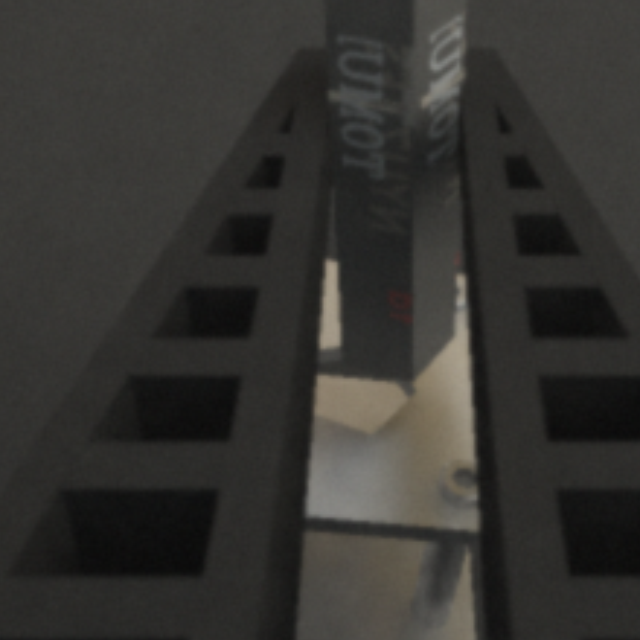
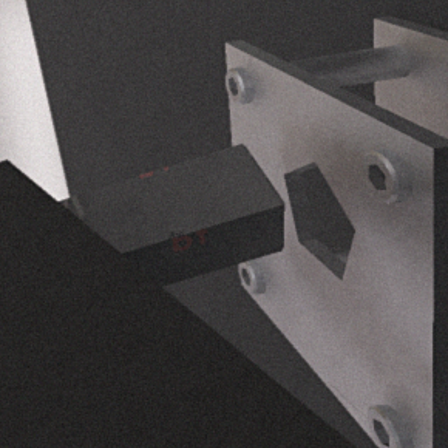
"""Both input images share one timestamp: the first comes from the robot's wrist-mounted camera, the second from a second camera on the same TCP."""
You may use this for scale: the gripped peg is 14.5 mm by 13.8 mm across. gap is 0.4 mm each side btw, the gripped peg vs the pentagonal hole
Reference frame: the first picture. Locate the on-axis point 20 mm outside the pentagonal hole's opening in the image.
(375, 260)
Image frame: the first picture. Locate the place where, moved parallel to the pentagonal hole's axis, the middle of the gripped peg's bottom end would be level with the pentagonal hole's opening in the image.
(385, 379)
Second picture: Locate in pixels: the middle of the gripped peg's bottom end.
(256, 192)
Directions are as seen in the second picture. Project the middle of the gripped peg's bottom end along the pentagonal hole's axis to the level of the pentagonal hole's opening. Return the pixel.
(310, 185)
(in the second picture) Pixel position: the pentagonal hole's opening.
(317, 217)
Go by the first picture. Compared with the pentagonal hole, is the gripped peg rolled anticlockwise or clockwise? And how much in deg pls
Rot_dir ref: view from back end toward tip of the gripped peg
1° clockwise
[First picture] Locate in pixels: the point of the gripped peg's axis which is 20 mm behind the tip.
(392, 214)
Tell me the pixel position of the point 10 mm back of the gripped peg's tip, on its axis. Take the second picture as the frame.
(184, 214)
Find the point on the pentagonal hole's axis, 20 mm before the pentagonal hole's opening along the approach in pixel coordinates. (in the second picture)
(164, 237)
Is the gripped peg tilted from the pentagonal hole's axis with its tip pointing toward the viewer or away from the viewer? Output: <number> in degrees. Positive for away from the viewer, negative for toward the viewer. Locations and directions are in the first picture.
4
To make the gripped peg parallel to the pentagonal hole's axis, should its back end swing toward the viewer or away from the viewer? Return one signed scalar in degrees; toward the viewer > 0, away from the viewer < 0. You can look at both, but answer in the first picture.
-4
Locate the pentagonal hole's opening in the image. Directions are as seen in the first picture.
(353, 383)
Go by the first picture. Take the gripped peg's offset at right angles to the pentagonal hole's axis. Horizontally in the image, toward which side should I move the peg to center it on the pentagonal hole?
The left.
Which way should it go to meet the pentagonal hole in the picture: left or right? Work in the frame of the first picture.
Left
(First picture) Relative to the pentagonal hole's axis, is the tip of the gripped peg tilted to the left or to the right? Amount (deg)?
8° right
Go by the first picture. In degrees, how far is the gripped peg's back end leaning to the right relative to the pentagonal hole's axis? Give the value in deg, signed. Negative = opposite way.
-8
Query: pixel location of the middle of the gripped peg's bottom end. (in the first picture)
(393, 339)
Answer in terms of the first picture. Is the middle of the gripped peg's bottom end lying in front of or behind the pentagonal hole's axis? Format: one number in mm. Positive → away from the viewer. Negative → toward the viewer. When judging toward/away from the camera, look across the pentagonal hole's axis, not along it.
1.7
